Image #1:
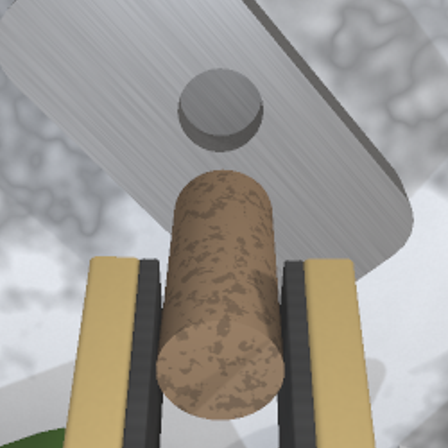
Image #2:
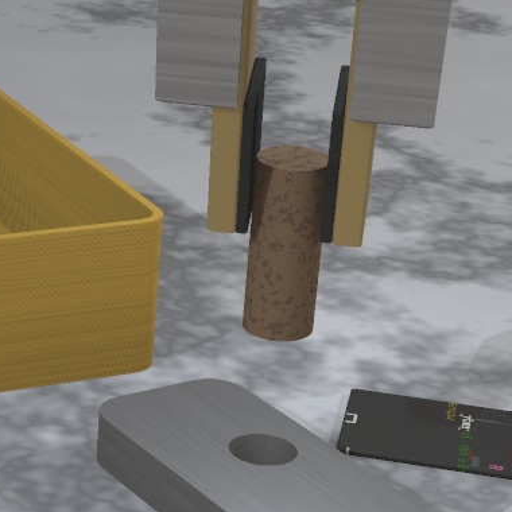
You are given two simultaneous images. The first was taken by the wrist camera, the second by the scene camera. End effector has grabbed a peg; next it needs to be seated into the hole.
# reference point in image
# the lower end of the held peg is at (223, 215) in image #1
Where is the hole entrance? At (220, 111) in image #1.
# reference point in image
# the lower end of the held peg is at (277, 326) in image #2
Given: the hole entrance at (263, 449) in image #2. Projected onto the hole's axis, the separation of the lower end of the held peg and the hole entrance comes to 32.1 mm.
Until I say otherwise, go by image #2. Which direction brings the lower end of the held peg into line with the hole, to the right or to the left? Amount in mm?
0 mm
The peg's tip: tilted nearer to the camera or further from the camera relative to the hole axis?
Further
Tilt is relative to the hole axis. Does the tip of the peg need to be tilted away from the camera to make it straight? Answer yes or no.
no
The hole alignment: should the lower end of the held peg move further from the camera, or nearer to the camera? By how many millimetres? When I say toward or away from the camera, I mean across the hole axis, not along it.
5 mm further
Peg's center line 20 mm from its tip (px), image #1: (221, 287)
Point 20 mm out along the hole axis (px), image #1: (219, 155)
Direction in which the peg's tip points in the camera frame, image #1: [0.02, -0.62, 0.79]
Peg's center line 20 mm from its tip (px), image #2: (285, 240)
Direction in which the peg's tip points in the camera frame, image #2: [-0.03, 0.90, 0.44]
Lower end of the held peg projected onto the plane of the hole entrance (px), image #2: (263, 458)
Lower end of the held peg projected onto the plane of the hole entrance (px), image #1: (223, 135)
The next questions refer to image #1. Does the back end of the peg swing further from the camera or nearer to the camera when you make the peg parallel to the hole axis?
Nearer
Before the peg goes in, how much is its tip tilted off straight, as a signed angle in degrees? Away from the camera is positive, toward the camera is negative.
-2°
